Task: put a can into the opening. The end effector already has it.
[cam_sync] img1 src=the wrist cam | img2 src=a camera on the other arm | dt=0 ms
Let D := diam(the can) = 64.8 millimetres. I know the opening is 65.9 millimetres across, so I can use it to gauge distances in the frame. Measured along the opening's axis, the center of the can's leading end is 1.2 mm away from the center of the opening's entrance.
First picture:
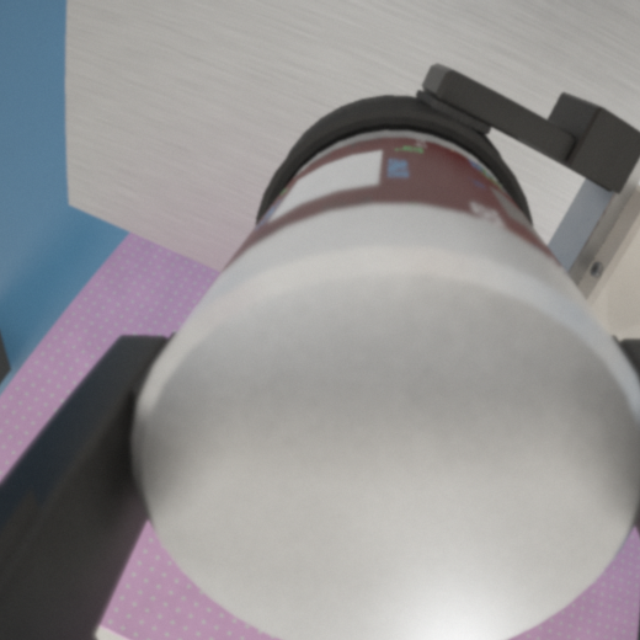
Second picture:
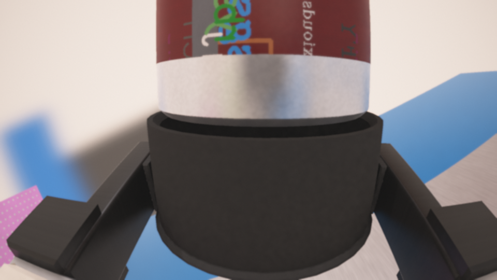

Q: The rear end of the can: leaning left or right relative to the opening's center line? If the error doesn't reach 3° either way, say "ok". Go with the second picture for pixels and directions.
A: ok
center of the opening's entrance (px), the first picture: (394,252)
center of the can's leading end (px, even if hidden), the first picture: (394,256)
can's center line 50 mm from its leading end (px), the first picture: (393,344)
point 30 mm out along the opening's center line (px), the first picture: (394,296)
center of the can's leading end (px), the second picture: (263,107)
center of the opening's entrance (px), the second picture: (265,111)
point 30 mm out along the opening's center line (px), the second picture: (264,17)
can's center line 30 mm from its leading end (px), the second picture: (263,13)
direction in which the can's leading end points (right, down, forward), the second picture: [0.01, 0.97, 0.25]
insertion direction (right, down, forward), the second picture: [0.01, 0.97, 0.25]
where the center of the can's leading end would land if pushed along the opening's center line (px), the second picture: (263,111)
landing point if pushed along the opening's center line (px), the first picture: (394,254)
